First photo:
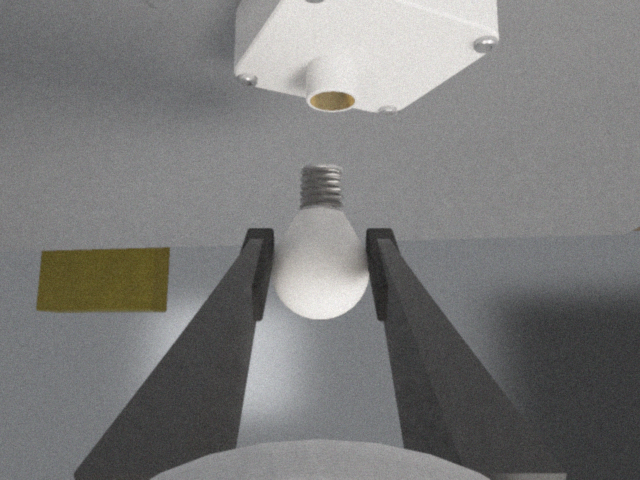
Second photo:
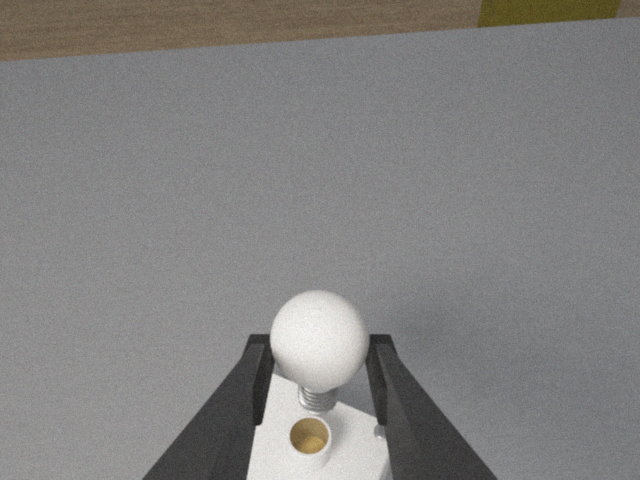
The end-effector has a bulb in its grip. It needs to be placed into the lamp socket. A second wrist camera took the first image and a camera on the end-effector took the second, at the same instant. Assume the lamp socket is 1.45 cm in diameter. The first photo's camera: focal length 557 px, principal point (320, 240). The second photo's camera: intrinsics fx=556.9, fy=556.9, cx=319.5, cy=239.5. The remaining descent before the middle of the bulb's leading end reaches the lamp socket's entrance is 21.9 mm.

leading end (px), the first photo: (322, 169)
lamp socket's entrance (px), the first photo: (332, 101)
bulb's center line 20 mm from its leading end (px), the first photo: (320, 231)
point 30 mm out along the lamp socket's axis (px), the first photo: (332, 192)
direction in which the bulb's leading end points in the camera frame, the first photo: [0.02, -0.99, 0.15]
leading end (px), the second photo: (318, 398)
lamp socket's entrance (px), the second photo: (309, 435)
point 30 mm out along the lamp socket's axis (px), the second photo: (308, 390)
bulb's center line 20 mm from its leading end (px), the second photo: (319, 362)
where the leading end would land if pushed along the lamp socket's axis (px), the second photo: (317, 430)
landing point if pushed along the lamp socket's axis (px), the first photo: (322, 104)
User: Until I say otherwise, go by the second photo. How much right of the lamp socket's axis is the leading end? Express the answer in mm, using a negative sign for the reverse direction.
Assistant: 3.2
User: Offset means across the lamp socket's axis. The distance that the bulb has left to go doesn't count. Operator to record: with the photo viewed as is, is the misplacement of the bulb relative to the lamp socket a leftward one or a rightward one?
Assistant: Rightward
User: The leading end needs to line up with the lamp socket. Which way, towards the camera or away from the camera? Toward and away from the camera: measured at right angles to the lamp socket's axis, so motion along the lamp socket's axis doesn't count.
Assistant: towards
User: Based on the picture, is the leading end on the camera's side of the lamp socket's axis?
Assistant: no
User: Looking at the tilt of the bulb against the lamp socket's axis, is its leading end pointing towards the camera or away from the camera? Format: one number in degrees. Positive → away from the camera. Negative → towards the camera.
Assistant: -2
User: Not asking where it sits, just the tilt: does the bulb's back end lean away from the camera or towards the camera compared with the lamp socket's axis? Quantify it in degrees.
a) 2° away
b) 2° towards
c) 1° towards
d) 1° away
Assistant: a
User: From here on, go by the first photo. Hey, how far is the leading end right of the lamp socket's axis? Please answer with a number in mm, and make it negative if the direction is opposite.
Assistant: -3.2
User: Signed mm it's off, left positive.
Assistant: 3.2 mm
